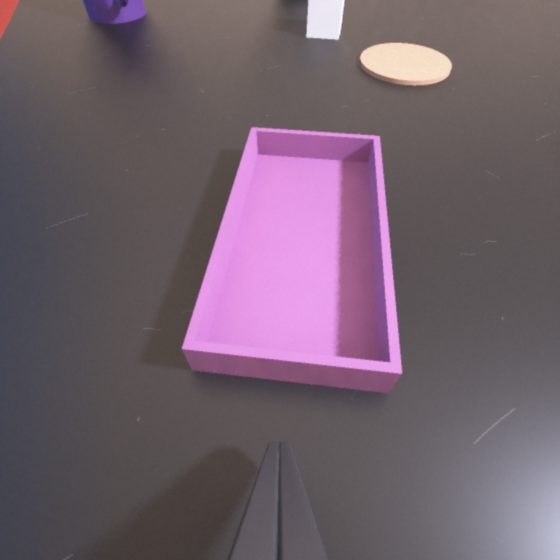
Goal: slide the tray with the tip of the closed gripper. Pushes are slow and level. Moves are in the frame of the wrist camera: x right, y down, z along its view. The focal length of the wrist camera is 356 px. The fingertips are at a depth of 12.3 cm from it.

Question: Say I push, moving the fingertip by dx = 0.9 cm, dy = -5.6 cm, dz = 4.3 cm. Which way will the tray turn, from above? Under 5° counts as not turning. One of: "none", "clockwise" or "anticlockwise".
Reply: none

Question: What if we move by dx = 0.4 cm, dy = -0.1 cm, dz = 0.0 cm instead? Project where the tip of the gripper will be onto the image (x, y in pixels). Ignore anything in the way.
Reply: (289, 449)

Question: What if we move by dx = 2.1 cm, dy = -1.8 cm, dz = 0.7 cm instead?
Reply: (336, 394)

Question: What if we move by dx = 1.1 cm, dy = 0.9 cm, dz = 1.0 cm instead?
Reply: (308, 465)

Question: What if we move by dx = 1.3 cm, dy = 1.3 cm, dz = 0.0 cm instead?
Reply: (317, 489)
